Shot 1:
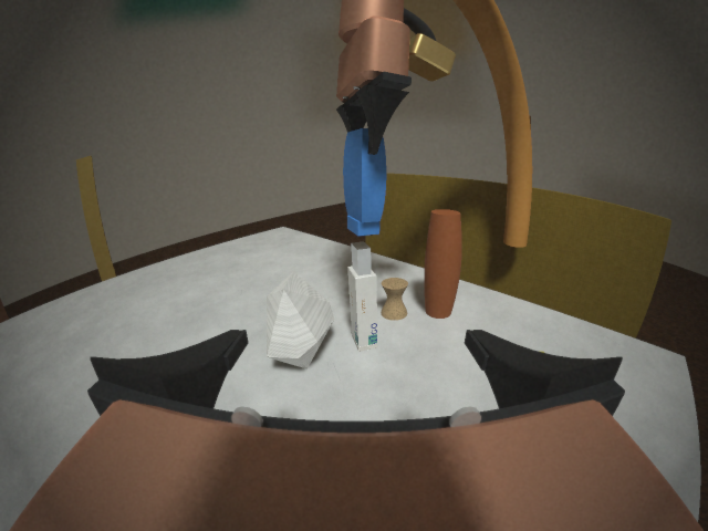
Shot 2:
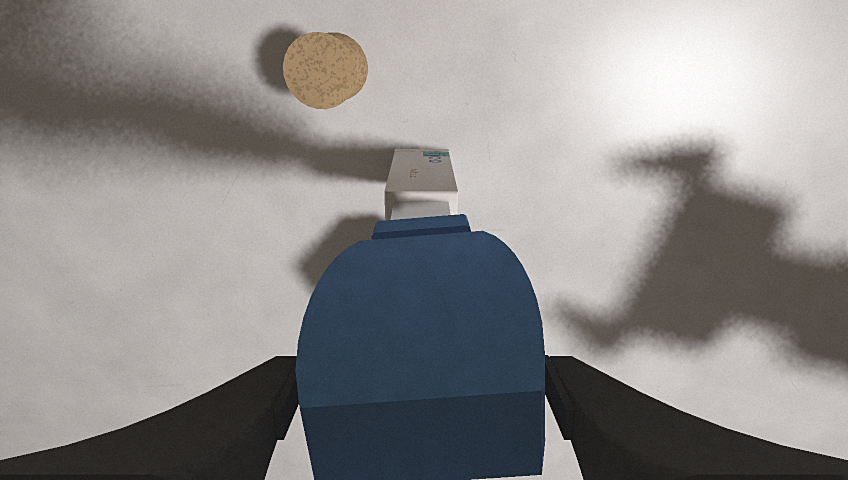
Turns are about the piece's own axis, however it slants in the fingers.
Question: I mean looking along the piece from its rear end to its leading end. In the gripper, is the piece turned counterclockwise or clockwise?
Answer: Counterclockwise
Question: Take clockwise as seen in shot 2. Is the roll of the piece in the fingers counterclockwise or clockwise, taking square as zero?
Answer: Counterclockwise
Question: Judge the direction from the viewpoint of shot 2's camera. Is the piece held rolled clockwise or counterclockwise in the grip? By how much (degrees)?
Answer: Counterclockwise, 5 degrees
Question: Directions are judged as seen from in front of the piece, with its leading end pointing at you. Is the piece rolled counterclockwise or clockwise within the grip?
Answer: Clockwise
